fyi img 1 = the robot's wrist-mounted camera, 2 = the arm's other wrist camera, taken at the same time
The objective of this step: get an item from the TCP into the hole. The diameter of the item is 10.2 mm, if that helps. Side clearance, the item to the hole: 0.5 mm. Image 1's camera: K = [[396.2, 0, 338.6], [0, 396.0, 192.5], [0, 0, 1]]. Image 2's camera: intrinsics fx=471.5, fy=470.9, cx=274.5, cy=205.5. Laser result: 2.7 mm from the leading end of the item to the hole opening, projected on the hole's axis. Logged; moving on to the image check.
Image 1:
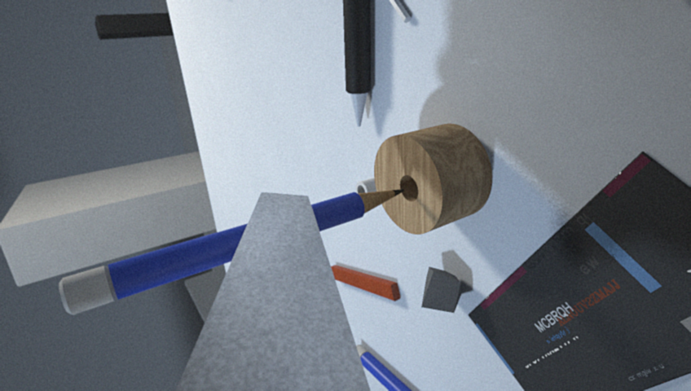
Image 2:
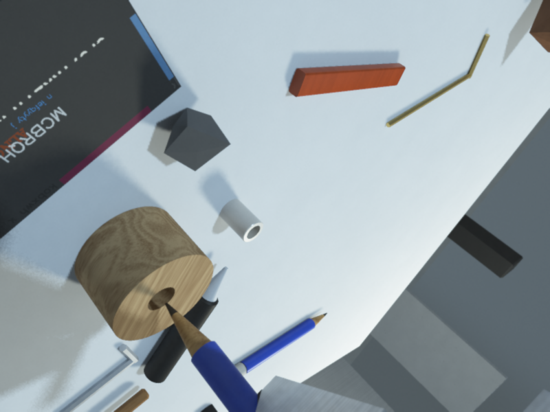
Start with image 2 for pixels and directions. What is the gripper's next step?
It's lined up and straight, so slide it straight in.
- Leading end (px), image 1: (403, 190)
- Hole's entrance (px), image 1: (408, 188)
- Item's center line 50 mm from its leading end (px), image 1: (292, 225)
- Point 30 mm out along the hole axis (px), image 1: (347, 208)
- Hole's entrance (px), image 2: (161, 298)
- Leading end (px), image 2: (166, 303)
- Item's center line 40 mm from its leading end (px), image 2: (234, 391)
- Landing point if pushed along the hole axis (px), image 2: (162, 298)
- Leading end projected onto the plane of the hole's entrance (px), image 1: (408, 188)
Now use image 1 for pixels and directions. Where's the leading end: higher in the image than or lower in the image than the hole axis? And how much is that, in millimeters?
0 mm
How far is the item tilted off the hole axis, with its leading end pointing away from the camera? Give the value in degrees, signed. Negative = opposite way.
0
